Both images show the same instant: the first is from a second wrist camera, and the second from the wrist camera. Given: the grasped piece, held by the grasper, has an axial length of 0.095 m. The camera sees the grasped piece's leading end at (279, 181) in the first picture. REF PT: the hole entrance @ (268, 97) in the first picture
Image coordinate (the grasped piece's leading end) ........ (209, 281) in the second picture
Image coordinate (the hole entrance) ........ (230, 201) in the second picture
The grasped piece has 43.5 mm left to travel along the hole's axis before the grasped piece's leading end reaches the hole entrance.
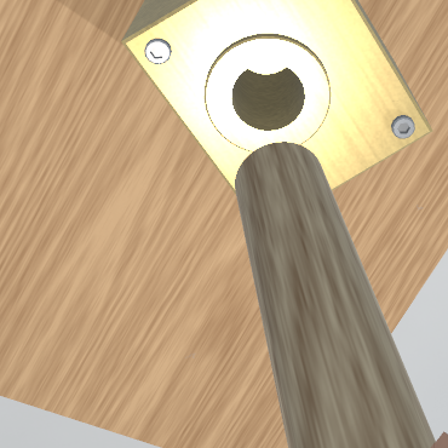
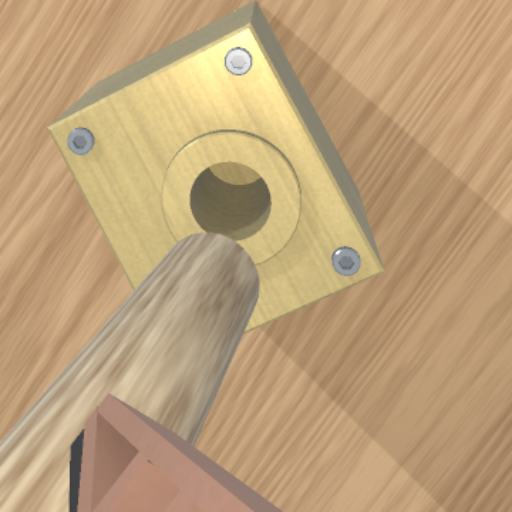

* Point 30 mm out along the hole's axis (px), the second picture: (222, 253)
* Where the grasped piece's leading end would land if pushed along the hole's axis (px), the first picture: (273, 97)
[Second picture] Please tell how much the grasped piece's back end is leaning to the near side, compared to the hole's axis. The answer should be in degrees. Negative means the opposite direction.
3.5
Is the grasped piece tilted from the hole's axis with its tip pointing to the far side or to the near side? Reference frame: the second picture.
Far side
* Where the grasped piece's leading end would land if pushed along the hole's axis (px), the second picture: (224, 200)
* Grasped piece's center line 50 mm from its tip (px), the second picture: (121, 419)
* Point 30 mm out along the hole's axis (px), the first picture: (271, 150)
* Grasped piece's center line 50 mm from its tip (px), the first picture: (343, 387)
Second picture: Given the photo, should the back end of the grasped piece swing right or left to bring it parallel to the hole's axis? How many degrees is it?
Right, 7.2°
